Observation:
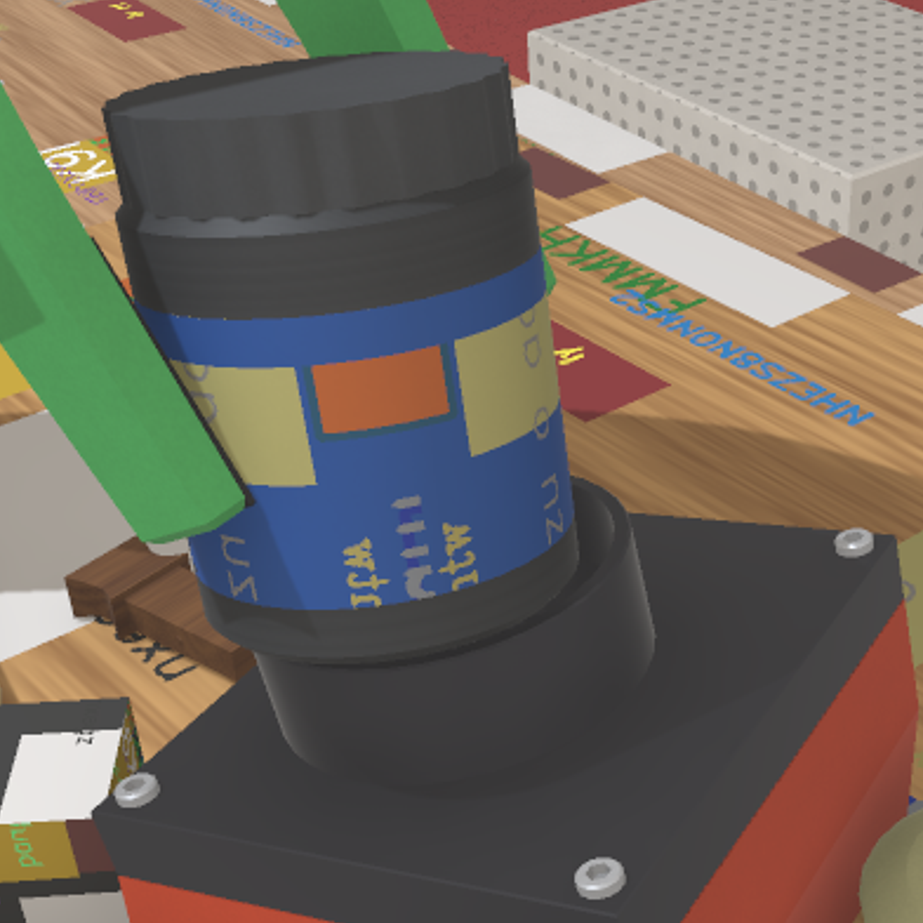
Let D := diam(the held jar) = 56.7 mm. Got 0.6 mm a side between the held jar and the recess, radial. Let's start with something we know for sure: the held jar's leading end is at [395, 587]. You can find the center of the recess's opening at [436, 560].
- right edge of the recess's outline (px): [609, 512]
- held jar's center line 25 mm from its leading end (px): [368, 431]
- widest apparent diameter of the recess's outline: 365 px
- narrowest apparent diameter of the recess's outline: 165 px
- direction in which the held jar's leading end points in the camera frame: [0.08, 0.89, 0.44]
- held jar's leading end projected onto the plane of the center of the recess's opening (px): [402, 608]

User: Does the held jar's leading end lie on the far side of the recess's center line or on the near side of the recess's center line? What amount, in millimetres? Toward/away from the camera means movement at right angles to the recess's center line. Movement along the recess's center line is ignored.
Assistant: near side, 12.4 mm

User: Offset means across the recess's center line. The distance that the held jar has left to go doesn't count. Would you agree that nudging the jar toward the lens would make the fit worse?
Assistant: Yes

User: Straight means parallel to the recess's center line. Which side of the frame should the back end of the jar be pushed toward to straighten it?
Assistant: Left
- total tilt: 8 deg
